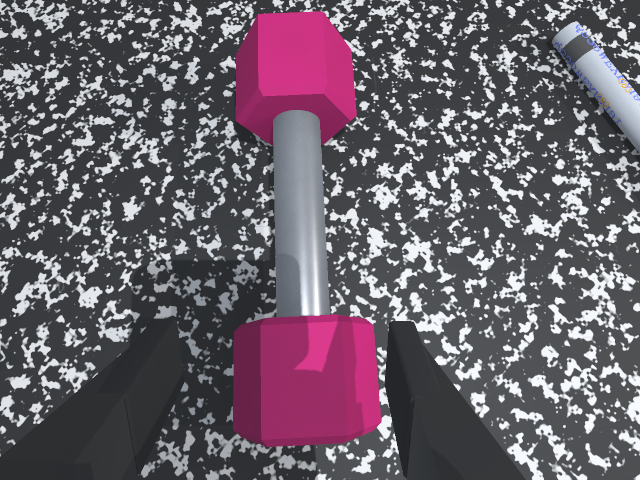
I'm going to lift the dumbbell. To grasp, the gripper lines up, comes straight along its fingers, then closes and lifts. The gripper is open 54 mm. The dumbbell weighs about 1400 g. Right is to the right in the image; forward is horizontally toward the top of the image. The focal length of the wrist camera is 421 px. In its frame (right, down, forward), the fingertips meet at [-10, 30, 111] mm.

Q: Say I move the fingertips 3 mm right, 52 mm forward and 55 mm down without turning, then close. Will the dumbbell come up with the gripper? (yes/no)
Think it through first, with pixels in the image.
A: Open fingertips: [241, 227] and [369, 228]
Their height above the table: 48 mm
Way in: clear.
Between the pads: nothing. They close 5 mm short of it.
Answer: no

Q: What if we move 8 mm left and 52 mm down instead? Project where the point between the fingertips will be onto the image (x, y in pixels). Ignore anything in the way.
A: [273, 354]

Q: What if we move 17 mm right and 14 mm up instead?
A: [350, 352]

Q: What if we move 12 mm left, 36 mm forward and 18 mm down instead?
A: [253, 241]

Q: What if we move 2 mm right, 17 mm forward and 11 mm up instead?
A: [288, 282]
